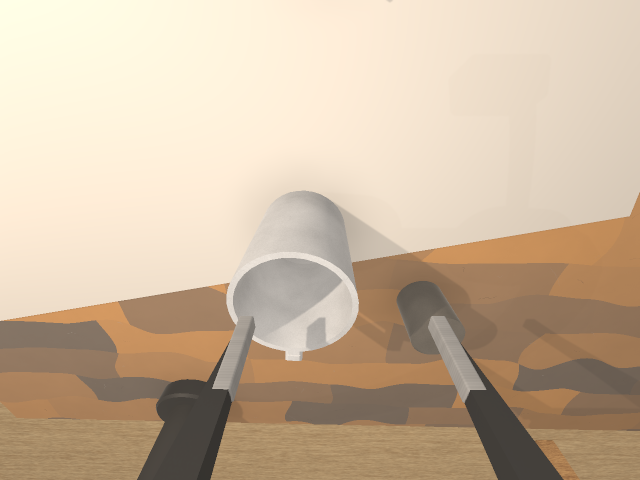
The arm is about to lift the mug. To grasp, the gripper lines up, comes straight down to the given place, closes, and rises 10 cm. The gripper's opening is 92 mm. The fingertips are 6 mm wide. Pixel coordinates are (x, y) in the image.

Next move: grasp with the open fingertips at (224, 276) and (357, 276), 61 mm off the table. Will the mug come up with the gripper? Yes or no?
Yes
